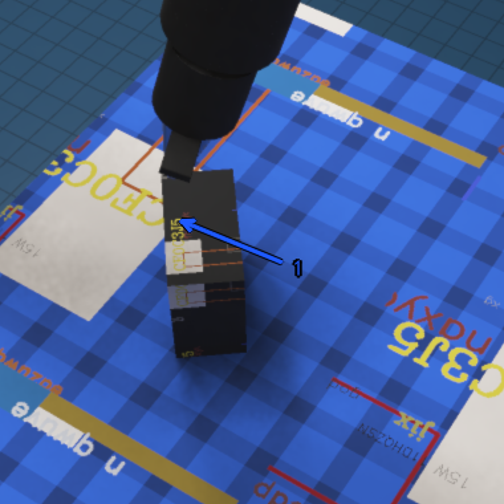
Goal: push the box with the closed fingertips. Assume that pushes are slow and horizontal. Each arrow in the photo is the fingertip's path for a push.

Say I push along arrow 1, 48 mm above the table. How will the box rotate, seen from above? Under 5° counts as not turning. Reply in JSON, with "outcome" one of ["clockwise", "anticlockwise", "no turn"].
{"outcome": "anticlockwise"}
